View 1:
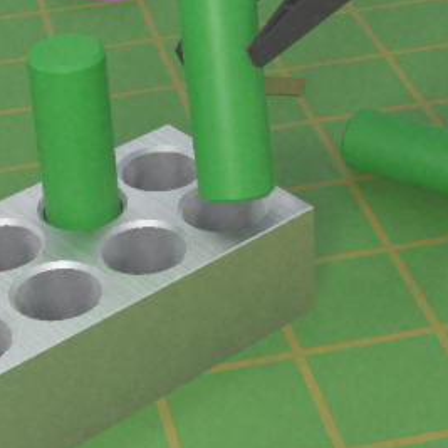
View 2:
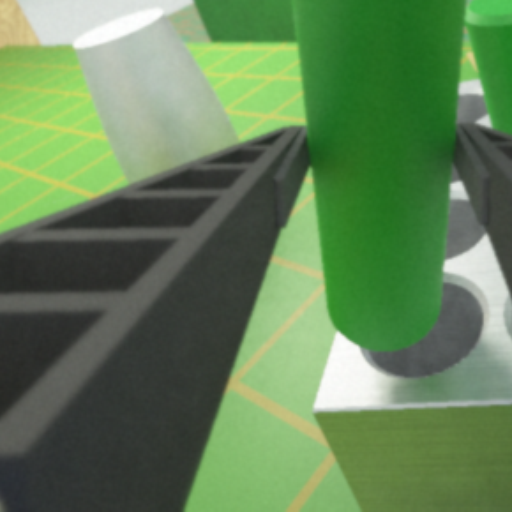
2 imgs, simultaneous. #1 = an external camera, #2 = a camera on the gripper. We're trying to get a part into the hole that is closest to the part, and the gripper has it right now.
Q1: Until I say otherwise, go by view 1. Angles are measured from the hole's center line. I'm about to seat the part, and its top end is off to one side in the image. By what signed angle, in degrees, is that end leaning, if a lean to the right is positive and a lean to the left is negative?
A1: -3°

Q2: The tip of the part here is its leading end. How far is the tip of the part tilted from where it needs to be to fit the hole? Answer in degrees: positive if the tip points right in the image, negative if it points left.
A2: +3°

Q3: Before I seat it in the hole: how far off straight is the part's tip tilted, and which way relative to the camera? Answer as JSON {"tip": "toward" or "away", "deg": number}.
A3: {"tip": "toward", "deg": 21}

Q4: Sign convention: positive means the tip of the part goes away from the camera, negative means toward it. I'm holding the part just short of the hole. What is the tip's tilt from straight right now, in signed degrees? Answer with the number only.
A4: -21

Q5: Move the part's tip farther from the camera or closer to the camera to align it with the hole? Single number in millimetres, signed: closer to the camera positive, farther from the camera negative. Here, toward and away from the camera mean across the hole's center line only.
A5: -6

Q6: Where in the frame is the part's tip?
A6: (237, 195)

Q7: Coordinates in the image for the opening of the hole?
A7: (223, 206)

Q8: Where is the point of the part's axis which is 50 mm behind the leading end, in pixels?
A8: (224, 70)

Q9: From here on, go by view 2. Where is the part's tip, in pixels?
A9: (383, 301)

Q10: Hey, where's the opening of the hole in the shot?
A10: (422, 320)

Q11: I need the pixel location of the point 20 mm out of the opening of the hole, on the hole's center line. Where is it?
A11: (402, 264)

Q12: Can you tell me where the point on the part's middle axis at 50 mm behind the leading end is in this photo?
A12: (382, 169)

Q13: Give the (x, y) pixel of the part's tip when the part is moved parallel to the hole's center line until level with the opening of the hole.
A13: (392, 324)

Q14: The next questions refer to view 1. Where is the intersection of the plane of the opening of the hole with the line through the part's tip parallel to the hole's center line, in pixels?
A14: (238, 213)

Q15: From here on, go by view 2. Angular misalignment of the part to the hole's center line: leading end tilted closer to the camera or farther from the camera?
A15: farther

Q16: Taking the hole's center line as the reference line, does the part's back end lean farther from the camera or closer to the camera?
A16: closer
